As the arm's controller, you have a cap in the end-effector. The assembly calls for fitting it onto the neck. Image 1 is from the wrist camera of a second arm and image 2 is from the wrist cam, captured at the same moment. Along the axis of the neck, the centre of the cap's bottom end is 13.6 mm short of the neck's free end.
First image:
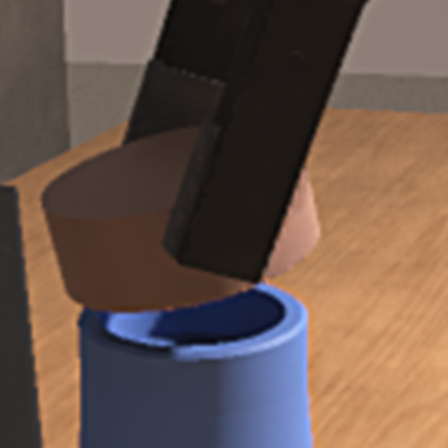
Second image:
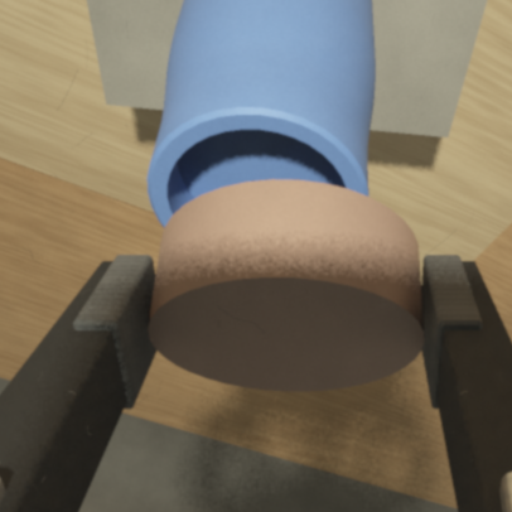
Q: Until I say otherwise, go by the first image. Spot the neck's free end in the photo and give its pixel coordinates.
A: [191, 311]
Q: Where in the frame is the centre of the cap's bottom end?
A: [190, 257]
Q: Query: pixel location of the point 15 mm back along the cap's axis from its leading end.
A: [172, 183]
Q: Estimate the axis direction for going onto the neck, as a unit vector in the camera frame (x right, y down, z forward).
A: [0.06, 0.94, 0.33]
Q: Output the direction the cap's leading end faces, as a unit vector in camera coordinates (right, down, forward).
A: [0.26, 0.91, 0.33]
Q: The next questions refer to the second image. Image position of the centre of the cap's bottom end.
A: [291, 258]
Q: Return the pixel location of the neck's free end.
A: [258, 204]
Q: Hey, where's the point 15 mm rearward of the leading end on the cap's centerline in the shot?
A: [288, 328]
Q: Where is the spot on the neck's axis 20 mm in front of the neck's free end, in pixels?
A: [250, 278]
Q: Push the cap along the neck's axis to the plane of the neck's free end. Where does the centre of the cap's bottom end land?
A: [295, 209]
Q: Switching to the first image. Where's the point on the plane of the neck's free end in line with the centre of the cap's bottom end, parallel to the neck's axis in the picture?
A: [191, 325]
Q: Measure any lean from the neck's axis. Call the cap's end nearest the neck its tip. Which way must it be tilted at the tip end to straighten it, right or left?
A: left
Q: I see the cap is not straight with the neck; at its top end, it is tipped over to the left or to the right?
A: It is tipped to the left.
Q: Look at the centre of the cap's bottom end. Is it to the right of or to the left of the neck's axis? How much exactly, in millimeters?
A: 0 mm
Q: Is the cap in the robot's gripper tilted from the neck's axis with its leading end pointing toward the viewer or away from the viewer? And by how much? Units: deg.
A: Away, 2°
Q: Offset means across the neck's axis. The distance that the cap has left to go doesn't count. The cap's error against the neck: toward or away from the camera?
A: Toward
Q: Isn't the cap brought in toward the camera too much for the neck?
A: Yes
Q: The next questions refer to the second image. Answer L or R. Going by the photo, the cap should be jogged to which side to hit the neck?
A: L
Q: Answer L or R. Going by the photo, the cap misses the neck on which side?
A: R
